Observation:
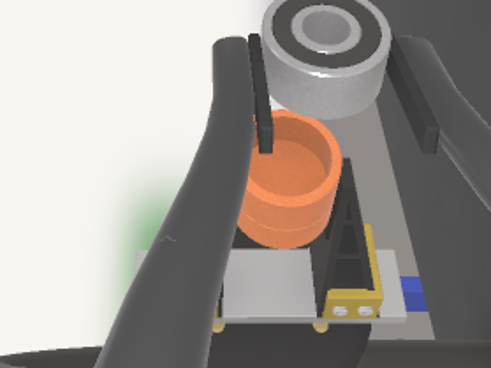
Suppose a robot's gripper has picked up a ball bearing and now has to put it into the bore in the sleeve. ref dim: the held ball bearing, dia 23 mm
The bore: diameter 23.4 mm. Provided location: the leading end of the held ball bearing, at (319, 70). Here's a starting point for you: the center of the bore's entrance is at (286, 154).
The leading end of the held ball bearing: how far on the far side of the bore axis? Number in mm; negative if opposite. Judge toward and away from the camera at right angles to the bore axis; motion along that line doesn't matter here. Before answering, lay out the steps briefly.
Leading end at (319, 70), bore at (286, 154)
Gap along the axis ≈ 55.8 mm
Pushed straight in, it lands at (294, 213)
Its miss has a component of 56.4 px toward the camera
Scale that way ≈ 3.59 px/mm
Offset = 56.4 / 3.59 = 15.7 mm
=> -15.7
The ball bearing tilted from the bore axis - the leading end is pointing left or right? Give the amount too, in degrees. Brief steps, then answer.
Leading end at (319, 70)
10 mm back along its center line: (325, 33)
If it were straight, that would be at (326, 36)
The difference has a component of 1.2 px left
At about 5.65 px/mm, that's 1.2 / 5.65 = 0.2 mm
Its rear end leans asin(0.2 / 10) = 1° that way, so its leading end points right
=> Right, 1 deg
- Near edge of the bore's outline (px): (279, 195)
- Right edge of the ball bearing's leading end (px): (381, 81)
